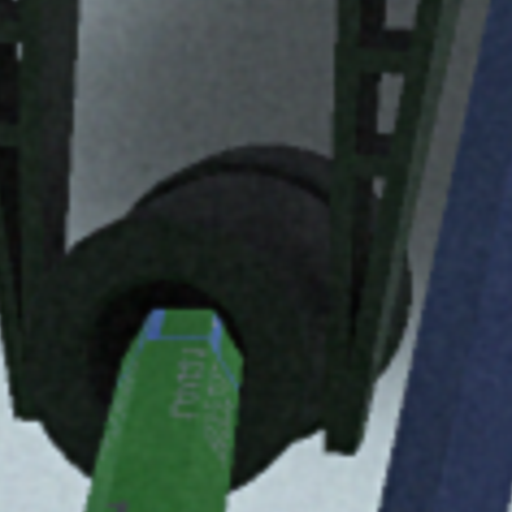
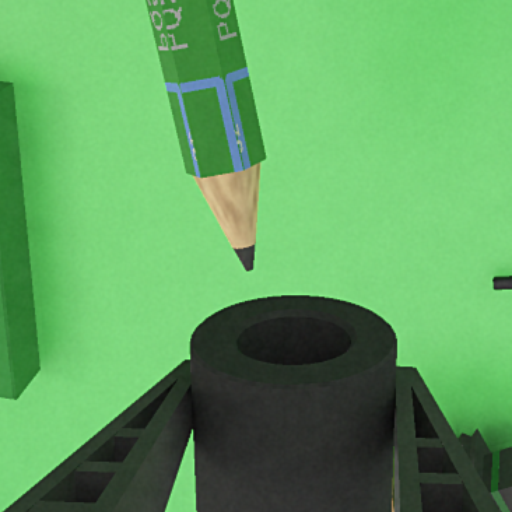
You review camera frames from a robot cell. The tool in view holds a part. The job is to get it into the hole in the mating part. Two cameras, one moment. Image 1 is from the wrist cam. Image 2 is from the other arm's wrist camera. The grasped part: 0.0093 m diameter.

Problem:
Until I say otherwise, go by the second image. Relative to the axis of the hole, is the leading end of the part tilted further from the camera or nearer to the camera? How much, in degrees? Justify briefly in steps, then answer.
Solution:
If it were straight, the part would be seen about 68° from end-on
It's seen about 72° from end-on
Its rear end leans 72 - 68 = 4° further from the camera, so its leading end points nearer to the camera
Answer: nearer, 4°

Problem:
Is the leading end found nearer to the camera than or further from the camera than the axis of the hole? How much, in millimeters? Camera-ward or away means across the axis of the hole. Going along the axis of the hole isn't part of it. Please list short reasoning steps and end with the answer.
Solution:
The second image: leading end at (249, 269), hole at (294, 335)
The first image: leading end at (189, 323), hole at (164, 362)
Let g be the gap along the axis, d the offset away from the second image's camera, and s the offset to the right in the second image
s ≈ -5.3 mm
In the second image it looks 7.7 mm out along the axis: 0.9 g + 0.44 d + 0.01 s = 7.7
In the first image it looks -1.4 mm across the axis (down is positive): 0.83 d - 0.56 s = -1.4
Solving: g = 11.2 mm, d = -5.3 mm
Answer: nearer, 5.3 mm

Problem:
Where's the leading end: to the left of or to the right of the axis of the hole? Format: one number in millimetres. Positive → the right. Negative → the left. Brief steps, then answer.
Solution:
Leading end at (249, 269), hole at (294, 335)
Gap along the axis ≈ 11.1 mm
Pushed straight in, it lands at (251, 355)
Its miss has a component of 43.2 px to the left
Scale that way ≈ 8.16 px/mm
Offset = 43.2 / 8.16 = 5.3 mm
Answer: -5.3

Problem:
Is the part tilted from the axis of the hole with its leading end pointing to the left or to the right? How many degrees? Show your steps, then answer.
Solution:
Leading end at (249, 269)
30 mm back along its center line: (192, 12)
If it were straight, that would be at (244, 9)
The difference has a component of 53.8 px to the left
At about 9.37 px/mm, that's 53.8 / 9.37 = 5.7 mm
Its rear end leans asin(5.7 / 30) = 11° that way, so its leading end points to the right
Answer: right, 11°
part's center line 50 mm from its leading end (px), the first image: (158, 490)
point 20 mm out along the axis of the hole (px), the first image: (103, 405)
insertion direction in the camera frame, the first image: [0.22, -0.18, 0.96]
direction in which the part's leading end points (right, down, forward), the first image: [0.03, -0.24, 0.97]
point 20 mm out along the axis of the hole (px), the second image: (293, 183)
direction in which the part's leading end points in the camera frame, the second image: [0.18, 0.95, 0.27]
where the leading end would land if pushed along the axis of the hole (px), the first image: (220, 302)

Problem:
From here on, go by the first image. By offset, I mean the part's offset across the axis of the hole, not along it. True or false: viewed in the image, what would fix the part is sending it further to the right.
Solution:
False
